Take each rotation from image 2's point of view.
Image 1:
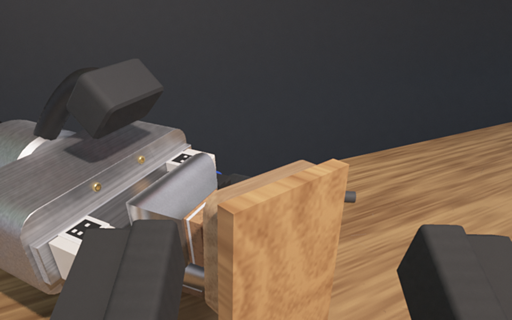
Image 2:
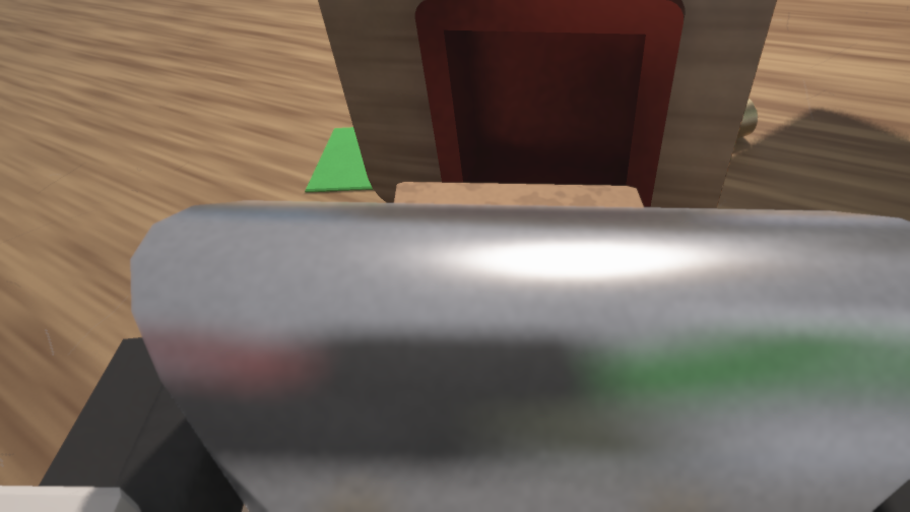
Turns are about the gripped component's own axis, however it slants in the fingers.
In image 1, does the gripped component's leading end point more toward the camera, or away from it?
toward
